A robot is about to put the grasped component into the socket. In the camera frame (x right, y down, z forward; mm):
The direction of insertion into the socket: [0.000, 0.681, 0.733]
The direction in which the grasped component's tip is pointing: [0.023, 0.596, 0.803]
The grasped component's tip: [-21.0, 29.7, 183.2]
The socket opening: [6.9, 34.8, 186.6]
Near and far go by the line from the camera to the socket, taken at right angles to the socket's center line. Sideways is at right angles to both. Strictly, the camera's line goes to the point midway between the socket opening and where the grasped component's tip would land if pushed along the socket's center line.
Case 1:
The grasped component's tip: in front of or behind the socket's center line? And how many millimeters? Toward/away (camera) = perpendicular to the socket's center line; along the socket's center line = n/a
behind, 3.4 mm
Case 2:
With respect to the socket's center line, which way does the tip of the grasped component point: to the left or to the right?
right
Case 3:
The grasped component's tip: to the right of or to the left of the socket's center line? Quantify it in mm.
left, 27.8 mm
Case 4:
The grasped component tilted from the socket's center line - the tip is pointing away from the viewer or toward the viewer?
away
